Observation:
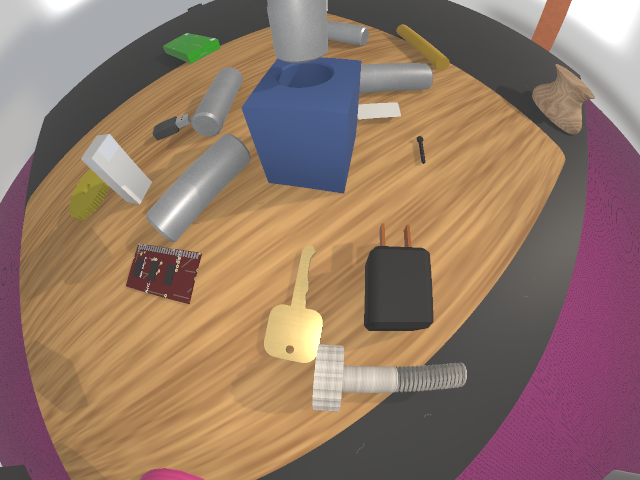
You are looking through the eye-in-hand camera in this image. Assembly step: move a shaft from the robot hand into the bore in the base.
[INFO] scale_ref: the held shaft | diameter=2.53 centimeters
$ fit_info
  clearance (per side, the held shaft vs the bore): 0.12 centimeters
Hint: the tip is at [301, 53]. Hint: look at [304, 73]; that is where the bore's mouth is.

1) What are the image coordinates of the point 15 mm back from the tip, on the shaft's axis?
[298, 26]

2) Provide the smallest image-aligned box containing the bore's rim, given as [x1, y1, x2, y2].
[277, 61, 332, 86]

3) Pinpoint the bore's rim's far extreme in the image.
[303, 62]

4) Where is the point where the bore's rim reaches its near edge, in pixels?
[306, 86]

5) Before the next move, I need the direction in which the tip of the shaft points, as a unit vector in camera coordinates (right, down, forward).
[0.04, 0.39, 0.92]

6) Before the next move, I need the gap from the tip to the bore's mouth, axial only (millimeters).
10.8

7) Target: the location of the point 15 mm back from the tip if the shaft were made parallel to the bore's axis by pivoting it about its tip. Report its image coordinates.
[298, 26]

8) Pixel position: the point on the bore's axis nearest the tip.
[302, 54]
